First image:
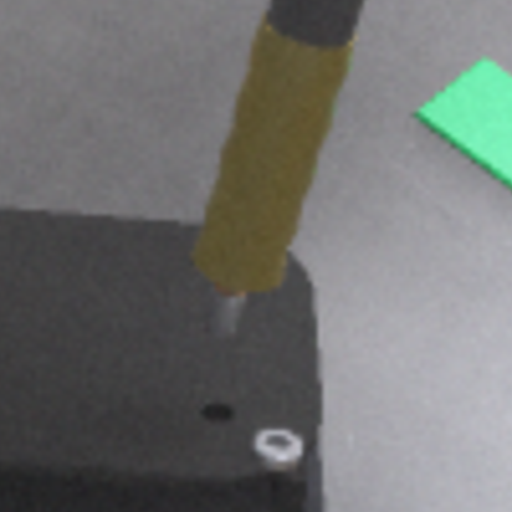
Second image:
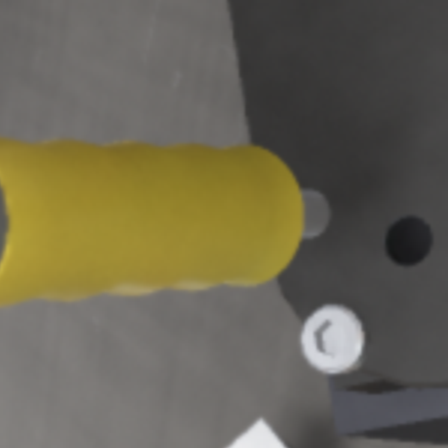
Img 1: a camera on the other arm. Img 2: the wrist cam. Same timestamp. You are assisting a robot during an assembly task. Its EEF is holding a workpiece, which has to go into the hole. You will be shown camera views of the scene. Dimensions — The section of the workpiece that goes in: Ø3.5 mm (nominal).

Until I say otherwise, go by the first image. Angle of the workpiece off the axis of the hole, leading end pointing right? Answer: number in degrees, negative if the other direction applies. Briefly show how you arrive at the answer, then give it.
Leading end at [218, 329]
30 mm back along its center line: [289, 92]
If it were straight, that would be at [243, 76]
The difference has a component of 47.6 px right
At about 10.16 px/mm, that's 47.6 / 10.16 = 4.7 mm
Its tail end leans asin(4.7 / 30) = 9° that way, so its leading end points left
Answer: -9
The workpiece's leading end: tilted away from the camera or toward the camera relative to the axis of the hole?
Away
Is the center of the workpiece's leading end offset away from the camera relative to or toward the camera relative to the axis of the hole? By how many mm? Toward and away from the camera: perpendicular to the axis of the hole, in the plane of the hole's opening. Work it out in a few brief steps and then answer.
The first image: leading end at [218, 329], hole at [217, 411]
The second image: leading end at [309, 213], hole at [407, 240]
Let g be the gap along the axis, d the offset away from the first image's camera, and s the offset to the right in the first image
s ≈ -0.7 mm
In the first image it looks 8.8 mm out along the axis: 0.82 g + 0.57 d = 8.8
In the second image it looks 7.2 mm out along the axis: 0.46 g - 0.79 d - 0.42 s = 7.2
Solving: g = 12.0 mm, d = -1.8 mm
Answer: Toward, 1.8 mm
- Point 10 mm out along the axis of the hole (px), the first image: [224, 336]
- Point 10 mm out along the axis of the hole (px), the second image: [345, 221]
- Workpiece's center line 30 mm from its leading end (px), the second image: [39, 220]
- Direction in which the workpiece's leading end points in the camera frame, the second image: [0.71, 0.00, 0.70]
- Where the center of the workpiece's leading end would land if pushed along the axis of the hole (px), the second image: [385, 236]
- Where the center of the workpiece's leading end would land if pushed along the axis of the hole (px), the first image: [209, 419]
